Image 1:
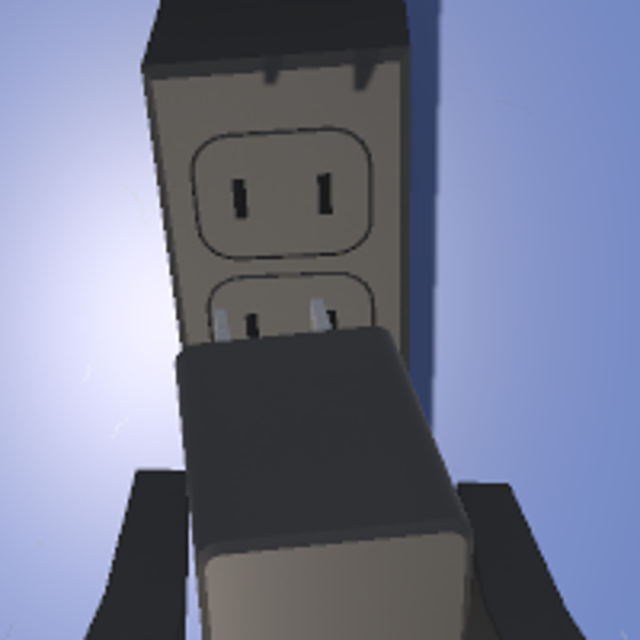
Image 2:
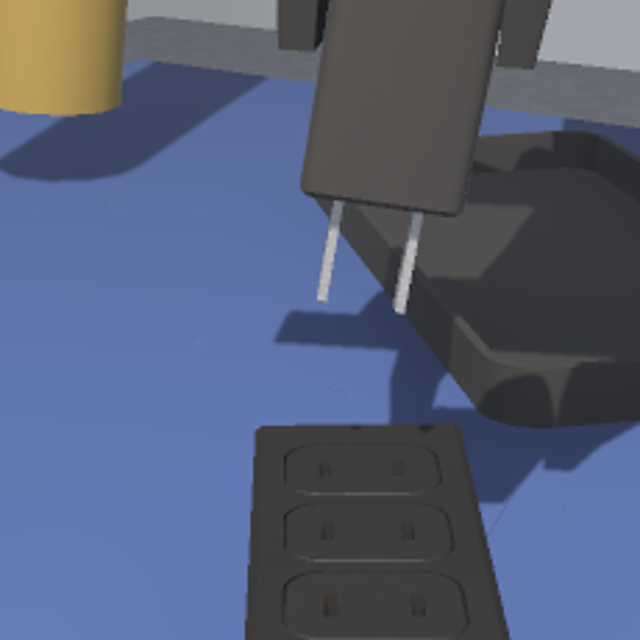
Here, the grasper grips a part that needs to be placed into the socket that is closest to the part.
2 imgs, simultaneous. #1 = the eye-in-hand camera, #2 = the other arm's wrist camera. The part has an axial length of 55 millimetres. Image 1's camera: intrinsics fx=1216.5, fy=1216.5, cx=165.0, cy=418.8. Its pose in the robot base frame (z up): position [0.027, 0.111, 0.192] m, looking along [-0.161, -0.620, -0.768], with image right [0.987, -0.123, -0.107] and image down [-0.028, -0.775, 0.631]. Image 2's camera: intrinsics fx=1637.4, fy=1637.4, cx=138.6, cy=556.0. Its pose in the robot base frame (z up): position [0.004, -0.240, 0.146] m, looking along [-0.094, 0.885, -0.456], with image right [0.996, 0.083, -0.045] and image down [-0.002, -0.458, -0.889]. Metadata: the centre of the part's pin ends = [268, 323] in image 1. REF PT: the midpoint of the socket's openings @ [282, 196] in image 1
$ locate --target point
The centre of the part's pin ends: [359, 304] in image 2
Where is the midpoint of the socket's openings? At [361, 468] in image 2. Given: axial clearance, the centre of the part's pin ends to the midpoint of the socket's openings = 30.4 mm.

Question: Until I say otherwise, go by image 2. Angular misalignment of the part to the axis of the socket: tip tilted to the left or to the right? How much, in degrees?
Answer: Left, 9°
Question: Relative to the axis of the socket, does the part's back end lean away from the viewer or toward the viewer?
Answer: Away
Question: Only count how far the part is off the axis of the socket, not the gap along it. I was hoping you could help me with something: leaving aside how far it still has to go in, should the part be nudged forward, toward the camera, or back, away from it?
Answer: back
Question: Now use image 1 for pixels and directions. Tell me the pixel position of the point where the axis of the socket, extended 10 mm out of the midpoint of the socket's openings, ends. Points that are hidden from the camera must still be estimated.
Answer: [279, 230]
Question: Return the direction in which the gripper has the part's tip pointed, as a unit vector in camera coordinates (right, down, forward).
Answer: [-0.04, -0.55, 0.84]
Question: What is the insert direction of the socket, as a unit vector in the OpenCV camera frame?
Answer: [0.11, -0.63, 0.77]
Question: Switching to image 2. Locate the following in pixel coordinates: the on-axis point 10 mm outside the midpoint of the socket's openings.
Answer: [362, 414]
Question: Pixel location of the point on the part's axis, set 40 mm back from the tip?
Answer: [405, 52]
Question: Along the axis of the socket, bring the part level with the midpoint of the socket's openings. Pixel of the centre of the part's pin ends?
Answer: [356, 473]
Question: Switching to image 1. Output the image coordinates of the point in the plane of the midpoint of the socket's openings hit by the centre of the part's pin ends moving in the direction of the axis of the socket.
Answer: [277, 209]
